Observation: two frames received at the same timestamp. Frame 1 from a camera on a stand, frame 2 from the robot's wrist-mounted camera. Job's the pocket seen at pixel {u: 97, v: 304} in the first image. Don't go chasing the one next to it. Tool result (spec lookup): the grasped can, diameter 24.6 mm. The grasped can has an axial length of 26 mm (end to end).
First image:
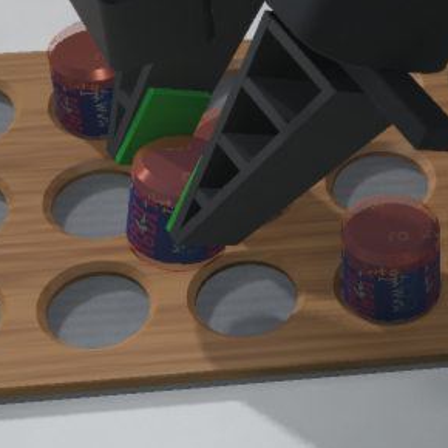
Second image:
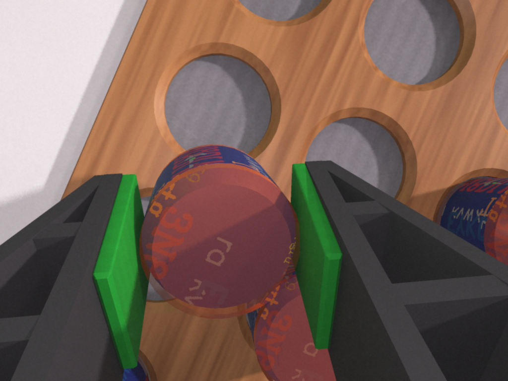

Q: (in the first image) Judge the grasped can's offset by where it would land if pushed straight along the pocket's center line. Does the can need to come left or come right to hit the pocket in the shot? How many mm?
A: Left, 21.0 mm
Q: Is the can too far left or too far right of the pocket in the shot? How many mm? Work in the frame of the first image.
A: Right, 21.0 mm
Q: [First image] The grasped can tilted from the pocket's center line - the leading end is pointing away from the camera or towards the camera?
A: Towards
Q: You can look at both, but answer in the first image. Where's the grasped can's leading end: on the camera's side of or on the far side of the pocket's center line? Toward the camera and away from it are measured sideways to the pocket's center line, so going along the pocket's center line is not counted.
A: Far side
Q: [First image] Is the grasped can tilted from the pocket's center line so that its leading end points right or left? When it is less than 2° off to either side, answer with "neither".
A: Left
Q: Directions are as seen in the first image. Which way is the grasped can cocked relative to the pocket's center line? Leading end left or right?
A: Left
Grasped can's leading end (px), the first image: (175, 245)
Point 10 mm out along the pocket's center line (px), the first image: (92, 278)
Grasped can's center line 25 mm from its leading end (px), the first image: (184, 165)
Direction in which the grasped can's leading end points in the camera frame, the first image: [-0.22, 0.80, 0.56]
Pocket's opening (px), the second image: (218, 106)
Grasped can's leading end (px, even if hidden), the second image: (213, 201)
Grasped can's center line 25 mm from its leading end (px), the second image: (222, 248)
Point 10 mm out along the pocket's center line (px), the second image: (218, 98)
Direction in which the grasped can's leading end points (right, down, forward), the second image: [-0.15, -0.25, 0.96]
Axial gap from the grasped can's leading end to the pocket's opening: 11.6 mm
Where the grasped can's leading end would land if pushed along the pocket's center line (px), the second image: (213, 198)
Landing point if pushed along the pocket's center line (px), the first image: (179, 275)
